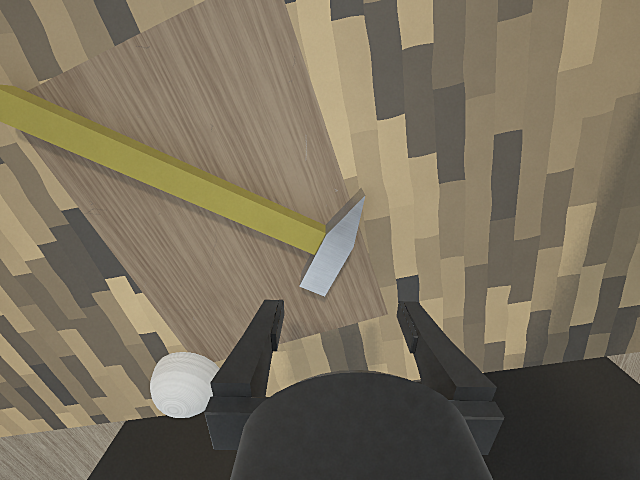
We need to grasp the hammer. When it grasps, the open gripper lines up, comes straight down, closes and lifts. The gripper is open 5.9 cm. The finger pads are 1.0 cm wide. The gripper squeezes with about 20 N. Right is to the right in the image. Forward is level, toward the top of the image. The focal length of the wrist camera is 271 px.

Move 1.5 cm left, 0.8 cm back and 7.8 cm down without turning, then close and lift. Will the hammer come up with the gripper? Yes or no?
Yes

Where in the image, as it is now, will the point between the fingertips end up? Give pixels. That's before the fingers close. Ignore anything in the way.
[315, 253]
